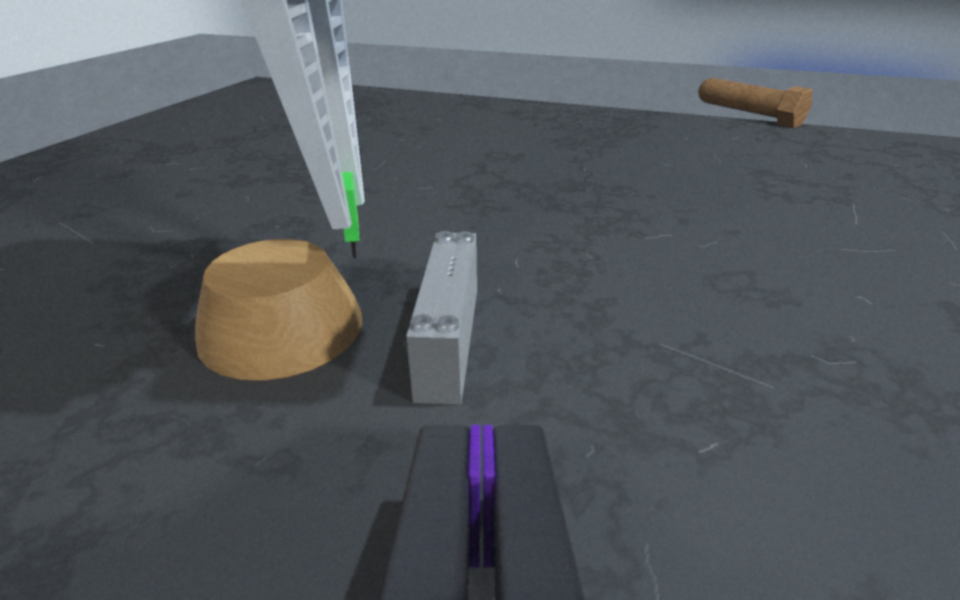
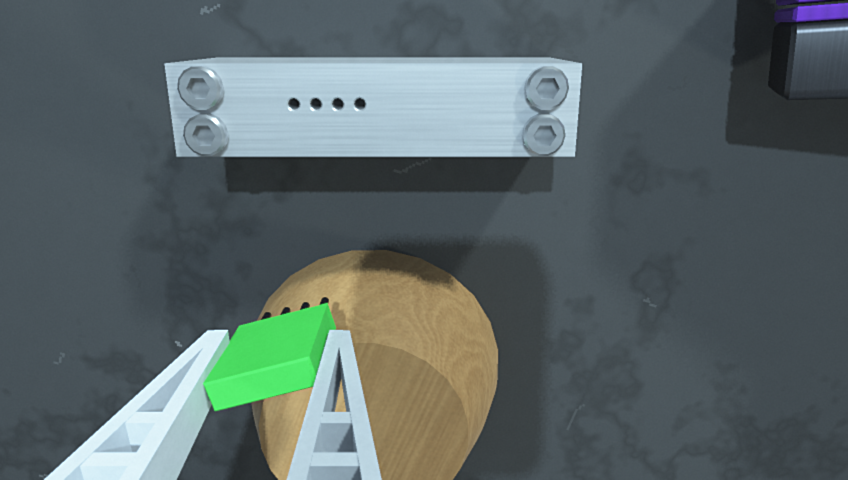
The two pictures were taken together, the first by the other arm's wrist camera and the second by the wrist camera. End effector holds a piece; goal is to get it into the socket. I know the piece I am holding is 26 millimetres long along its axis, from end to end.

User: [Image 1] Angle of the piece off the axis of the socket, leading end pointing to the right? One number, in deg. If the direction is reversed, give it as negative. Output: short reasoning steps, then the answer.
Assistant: Leading end at (354, 250)
20 mm back along its center line: (347, 196)
If it were straight, that would be at (346, 196)
The difference has a component of 1.1 px to the right
At about 3.1 px/mm, that's 1.1 / 3.1 = 0.4 mm
Its back end leans asin(0.4 / 20) = 1° that way, so its leading end points to the left
Final answer: -1
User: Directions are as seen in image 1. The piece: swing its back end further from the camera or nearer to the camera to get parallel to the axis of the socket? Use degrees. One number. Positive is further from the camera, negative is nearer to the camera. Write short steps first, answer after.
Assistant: If it were straight, the piece would be seen about 63° from end-on
It's seen about 62° from end-on
Its back end leans 63 - 62 = 1° nearer to the camera, so its leading end points further from the camera
Final answer: 1
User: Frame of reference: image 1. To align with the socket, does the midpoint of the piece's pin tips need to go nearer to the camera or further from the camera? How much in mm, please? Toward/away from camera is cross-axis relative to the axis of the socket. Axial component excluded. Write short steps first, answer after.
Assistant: Leading end at (354, 250), socket at (451, 266)
Gap along the axis ≈ 1.8 mm
Pushed straight in, it lands at (354, 254)
Its miss has a component of 20.1 px further from the camera
Scale that way ≈ 1.41 px/mm
Offset = 20.1 / 1.41 = 14.3 mm
Final answer: 14.3 mm nearer
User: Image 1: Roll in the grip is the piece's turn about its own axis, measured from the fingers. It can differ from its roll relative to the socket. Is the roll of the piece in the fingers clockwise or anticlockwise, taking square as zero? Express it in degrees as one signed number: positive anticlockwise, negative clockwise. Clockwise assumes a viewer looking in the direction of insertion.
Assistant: 15
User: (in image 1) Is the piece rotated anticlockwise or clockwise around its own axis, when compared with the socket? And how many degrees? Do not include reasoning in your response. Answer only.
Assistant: 15° anticlockwise
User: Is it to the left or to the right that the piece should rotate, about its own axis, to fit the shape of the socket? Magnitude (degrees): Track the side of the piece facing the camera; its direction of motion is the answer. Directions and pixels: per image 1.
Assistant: 15° left
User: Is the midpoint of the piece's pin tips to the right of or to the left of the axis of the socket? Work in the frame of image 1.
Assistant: Left
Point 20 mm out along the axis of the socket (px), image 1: (449, 211)
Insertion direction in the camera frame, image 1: [0.01, 0.84, 0.54]
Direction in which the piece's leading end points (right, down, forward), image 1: [-0.01, 0.83, 0.56]
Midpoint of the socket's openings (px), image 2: (326, 104)
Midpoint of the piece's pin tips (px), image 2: (296, 307)
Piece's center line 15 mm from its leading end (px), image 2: (277, 348)
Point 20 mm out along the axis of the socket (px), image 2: (303, 121)
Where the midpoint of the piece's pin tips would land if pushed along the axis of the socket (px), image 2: (298, 303)
